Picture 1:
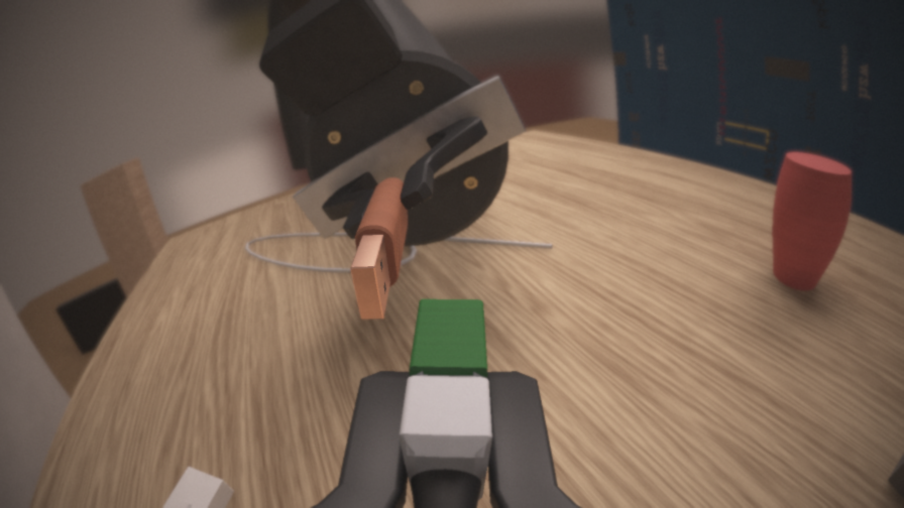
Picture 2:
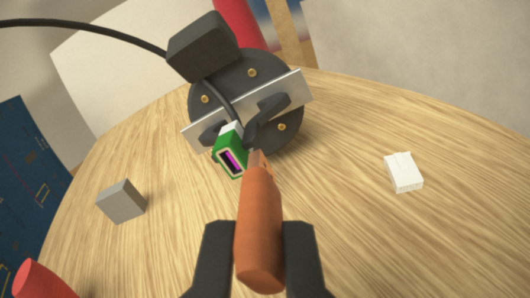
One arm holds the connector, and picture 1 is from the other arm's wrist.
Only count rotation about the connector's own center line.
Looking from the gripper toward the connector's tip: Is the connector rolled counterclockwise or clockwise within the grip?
Counterclockwise
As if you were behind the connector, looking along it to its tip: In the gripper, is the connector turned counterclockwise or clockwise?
Counterclockwise
